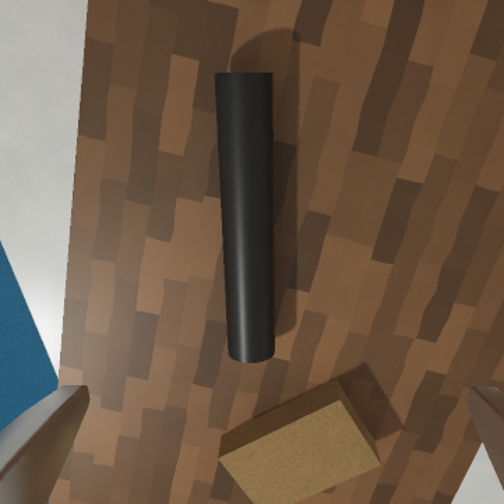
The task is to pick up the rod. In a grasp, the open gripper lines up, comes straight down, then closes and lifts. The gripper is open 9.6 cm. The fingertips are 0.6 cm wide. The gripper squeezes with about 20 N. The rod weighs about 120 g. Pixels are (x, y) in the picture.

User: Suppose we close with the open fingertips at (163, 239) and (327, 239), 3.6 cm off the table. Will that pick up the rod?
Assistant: No
